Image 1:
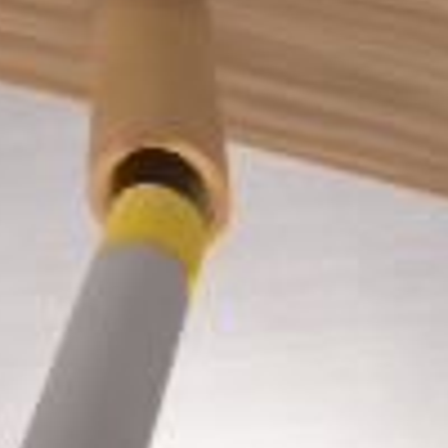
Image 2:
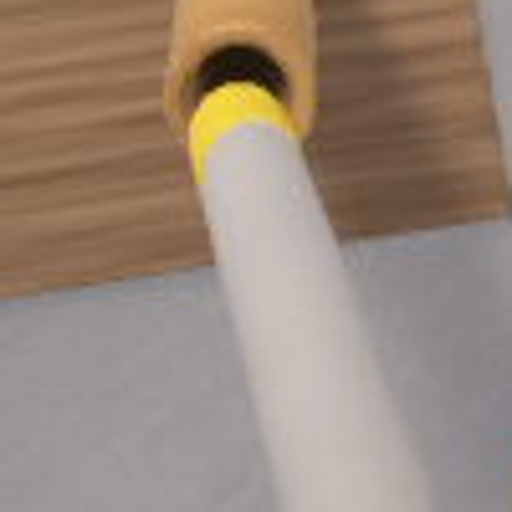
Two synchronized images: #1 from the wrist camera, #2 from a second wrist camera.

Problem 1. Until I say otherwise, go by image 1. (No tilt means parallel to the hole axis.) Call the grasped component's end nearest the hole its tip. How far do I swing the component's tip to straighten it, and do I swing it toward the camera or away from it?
4°, away from the camera

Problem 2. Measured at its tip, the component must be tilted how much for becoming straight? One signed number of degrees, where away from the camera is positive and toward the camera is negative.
+4°

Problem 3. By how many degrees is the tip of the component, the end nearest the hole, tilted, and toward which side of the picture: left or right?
11° to the right

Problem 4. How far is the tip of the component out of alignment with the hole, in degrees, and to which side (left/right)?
11 degrees, right

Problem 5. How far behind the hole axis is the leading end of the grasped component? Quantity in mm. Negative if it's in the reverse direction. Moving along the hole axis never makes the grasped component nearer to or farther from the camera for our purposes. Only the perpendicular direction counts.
-0.2

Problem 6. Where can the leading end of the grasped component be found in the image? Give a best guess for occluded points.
[160, 221]

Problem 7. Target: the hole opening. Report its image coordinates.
[158, 196]

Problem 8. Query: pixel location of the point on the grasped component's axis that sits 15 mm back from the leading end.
[124, 329]

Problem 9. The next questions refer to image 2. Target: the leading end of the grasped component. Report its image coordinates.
[237, 133]

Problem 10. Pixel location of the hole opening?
[239, 102]

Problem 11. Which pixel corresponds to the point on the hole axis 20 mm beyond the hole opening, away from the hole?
[230, 244]

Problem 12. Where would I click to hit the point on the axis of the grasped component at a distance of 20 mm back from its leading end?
[273, 242]

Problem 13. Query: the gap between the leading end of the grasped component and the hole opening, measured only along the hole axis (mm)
4.5

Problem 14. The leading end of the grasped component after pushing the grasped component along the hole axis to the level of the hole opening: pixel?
[239, 104]

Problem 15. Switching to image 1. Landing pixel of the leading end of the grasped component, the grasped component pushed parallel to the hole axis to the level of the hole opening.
[159, 195]

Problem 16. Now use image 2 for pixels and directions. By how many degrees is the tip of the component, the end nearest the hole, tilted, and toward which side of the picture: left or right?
8° to the left

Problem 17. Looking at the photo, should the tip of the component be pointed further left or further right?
It should be pointed further right.

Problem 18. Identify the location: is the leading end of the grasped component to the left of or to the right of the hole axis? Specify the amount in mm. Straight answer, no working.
0.0 mm
